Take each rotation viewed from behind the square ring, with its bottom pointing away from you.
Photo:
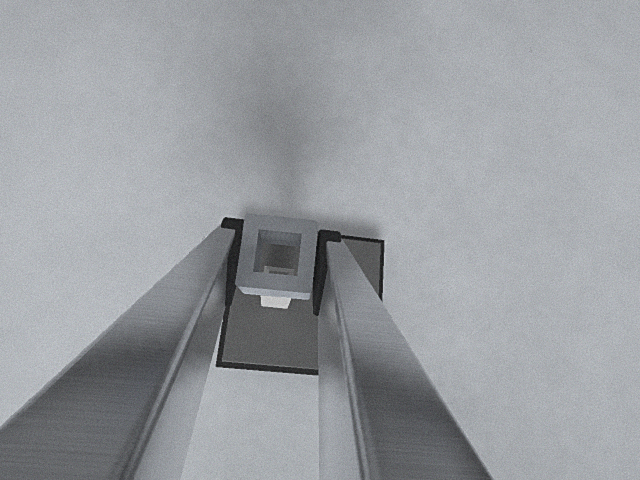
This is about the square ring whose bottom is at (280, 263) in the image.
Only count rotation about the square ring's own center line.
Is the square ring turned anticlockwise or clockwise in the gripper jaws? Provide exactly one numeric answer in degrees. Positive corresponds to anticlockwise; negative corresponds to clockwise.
0
